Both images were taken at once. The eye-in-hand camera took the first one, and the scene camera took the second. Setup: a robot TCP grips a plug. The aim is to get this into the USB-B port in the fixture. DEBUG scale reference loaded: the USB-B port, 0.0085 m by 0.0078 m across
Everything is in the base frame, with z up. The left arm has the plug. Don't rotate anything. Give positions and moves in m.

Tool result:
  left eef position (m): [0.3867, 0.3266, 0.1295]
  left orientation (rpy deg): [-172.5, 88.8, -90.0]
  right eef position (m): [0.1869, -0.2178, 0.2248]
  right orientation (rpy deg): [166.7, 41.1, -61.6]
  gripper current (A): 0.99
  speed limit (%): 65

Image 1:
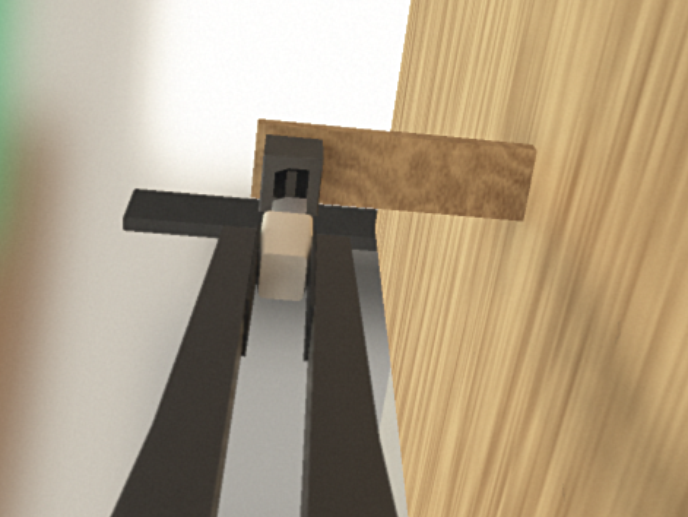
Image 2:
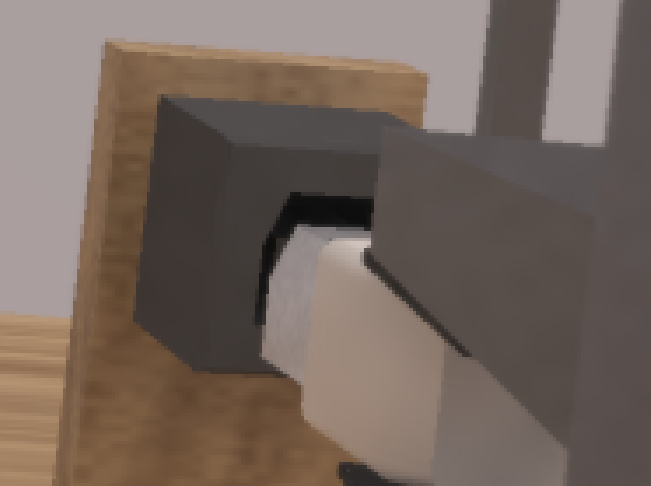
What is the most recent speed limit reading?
65%
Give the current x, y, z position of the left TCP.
[0.3867, 0.3266, 0.1295]
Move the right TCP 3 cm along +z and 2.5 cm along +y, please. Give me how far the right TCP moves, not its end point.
[0.0000, 0.0250, 0.0300]
